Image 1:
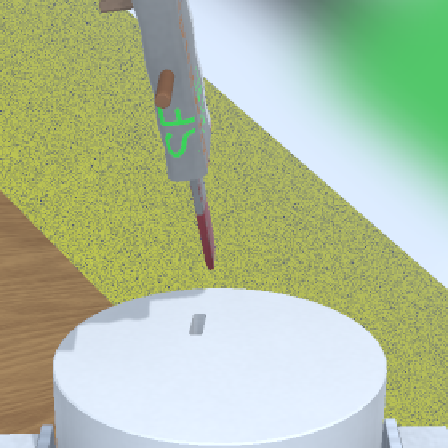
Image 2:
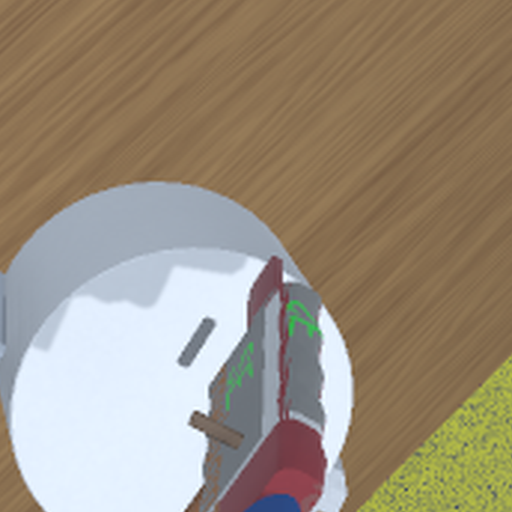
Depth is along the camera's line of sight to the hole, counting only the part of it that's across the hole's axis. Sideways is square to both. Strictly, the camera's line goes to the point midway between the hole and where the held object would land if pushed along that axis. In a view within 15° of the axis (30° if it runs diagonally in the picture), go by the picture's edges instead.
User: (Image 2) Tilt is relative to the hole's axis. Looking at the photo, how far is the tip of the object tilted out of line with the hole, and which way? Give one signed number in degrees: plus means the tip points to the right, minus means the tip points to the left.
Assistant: 14.5°
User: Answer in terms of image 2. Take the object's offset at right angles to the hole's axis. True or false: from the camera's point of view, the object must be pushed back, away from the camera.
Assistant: True
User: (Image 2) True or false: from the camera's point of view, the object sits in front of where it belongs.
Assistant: True
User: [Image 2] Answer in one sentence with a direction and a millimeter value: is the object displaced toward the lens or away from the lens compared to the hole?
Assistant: It is displaced 4.6 mm toward the lens.
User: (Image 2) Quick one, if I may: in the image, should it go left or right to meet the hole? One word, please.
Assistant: left
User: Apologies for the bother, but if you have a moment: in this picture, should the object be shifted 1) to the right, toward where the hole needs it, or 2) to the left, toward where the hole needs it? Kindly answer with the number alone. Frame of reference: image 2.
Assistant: 2
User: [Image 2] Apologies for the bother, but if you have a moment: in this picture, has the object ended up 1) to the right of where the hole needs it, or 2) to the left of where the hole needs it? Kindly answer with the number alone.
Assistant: 1
